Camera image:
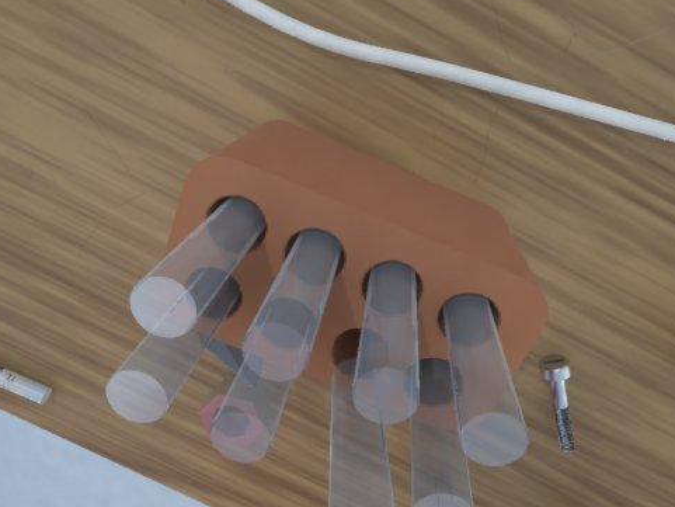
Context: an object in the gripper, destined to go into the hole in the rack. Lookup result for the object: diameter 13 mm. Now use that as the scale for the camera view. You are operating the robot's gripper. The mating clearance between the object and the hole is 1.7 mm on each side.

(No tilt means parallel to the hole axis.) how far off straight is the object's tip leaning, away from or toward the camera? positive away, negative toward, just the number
+6°
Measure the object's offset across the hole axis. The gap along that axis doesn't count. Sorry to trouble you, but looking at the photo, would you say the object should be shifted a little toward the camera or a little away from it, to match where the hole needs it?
toward
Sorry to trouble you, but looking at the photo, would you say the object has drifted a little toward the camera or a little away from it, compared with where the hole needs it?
away
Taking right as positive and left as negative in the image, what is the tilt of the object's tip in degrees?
-6°
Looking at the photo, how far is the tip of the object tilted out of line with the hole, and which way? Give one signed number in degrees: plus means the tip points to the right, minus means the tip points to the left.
-6°
